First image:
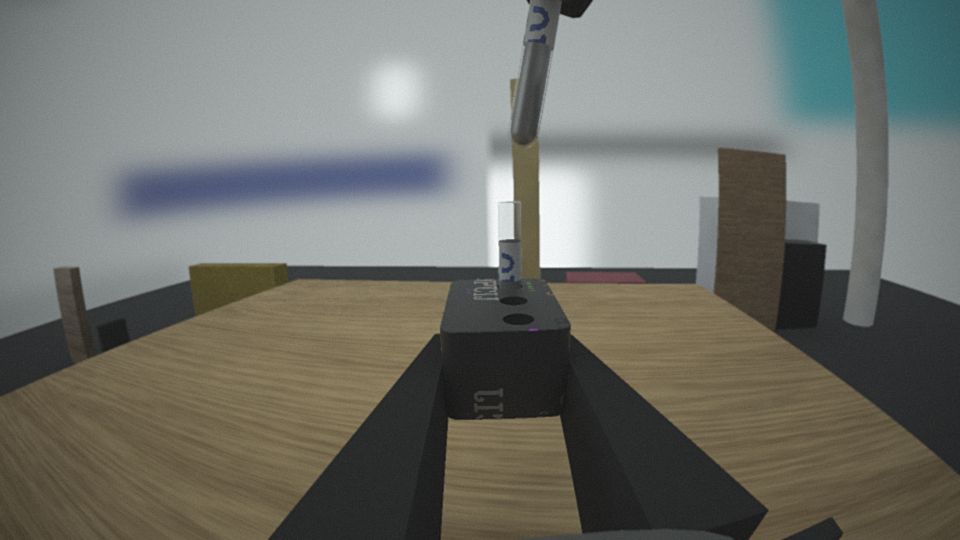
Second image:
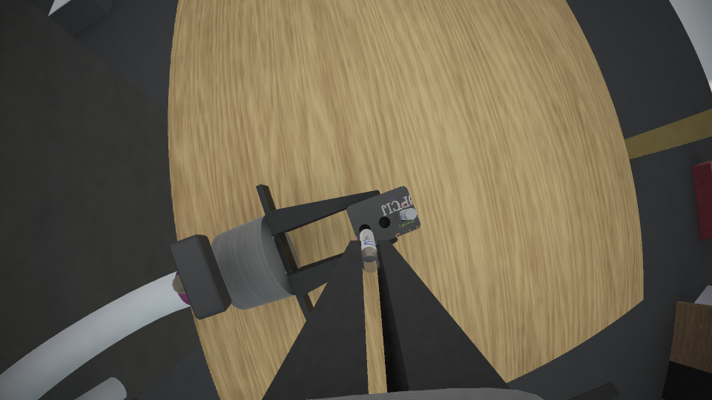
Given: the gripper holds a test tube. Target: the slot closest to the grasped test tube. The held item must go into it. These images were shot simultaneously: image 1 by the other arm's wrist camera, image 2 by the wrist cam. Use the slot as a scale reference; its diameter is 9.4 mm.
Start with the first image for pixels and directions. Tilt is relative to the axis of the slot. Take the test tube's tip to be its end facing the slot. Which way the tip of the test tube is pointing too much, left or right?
It points too much to the left.

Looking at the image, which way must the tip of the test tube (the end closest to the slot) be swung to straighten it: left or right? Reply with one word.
right

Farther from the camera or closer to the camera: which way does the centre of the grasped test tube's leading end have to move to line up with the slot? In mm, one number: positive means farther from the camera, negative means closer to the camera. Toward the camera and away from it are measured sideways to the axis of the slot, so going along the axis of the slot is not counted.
1.1

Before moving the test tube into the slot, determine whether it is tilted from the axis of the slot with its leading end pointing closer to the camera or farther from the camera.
farther
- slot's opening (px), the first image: (518, 319)
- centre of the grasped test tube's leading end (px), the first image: (520, 147)
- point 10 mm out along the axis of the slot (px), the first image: (518, 286)
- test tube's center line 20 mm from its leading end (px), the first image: (533, 75)
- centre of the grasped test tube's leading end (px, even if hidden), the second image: (366, 233)
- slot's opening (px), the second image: (364, 229)
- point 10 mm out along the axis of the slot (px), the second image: (365, 230)
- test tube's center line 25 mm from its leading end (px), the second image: (367, 244)
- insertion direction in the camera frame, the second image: [-0.01, 0.07, 1.00]
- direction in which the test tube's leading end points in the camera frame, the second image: [0.00, -0.13, 0.99]
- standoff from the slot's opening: 48.6 mm
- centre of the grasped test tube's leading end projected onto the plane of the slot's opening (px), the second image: (363, 231)
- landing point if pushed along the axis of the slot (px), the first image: (521, 320)

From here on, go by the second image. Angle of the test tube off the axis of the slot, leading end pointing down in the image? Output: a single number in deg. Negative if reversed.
-12

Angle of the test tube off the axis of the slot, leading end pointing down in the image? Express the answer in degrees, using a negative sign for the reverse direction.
-12
